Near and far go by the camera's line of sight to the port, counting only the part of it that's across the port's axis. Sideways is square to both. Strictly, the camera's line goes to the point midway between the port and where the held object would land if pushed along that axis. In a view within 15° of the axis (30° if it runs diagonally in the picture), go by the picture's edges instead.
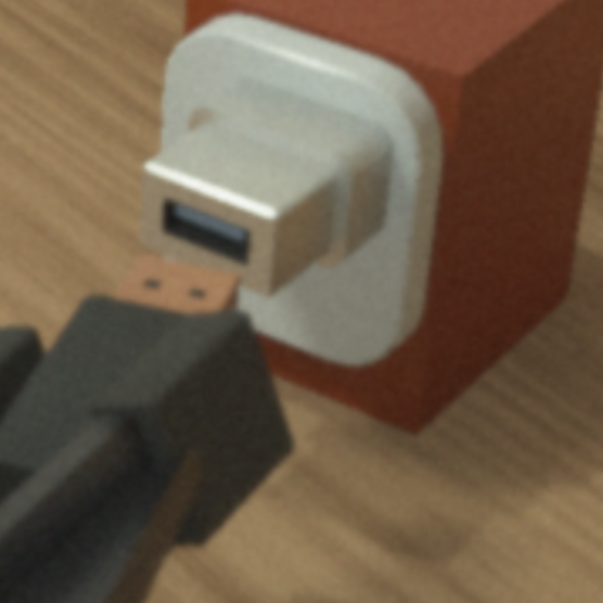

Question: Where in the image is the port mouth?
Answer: (205, 231)
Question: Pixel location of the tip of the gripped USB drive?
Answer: (189, 279)
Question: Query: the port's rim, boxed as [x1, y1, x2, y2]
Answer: [161, 195, 251, 267]
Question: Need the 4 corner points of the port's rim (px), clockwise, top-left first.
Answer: (162, 195), (251, 230), (249, 267), (161, 232)
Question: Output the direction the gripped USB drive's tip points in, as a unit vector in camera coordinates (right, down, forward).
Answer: [0.40, -0.54, 0.74]
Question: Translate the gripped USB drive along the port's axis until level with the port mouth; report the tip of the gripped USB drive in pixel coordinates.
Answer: (251, 232)
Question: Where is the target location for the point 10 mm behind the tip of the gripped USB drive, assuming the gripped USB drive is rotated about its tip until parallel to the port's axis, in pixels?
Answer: (138, 318)
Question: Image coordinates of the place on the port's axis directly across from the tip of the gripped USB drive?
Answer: (143, 277)
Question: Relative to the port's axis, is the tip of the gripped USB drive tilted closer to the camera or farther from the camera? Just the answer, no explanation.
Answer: Farther
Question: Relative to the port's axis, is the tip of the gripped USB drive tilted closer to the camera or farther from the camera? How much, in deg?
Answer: Farther, 11°
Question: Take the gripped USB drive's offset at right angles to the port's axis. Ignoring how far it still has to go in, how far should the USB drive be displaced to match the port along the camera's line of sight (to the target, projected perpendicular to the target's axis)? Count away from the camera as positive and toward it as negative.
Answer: +6 mm
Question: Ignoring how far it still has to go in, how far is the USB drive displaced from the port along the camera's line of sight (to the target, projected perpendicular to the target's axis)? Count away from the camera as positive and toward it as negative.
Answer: -6 mm
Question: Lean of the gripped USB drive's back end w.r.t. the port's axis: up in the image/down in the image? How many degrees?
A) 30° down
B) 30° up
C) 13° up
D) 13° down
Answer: D
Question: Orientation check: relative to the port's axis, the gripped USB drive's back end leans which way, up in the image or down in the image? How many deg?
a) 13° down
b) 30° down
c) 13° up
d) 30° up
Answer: a
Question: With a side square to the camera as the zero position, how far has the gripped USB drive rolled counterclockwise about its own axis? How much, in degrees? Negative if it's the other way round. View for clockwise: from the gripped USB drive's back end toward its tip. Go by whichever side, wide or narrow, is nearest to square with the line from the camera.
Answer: 23
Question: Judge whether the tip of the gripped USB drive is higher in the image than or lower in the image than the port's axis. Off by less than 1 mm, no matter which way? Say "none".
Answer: Lower
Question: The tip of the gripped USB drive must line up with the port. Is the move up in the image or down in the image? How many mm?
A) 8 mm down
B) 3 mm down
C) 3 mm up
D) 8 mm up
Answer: C
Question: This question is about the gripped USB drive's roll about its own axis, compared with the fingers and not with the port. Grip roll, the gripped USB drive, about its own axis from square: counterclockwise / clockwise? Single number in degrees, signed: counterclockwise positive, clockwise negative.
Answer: -25
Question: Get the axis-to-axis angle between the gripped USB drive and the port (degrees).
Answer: 17°
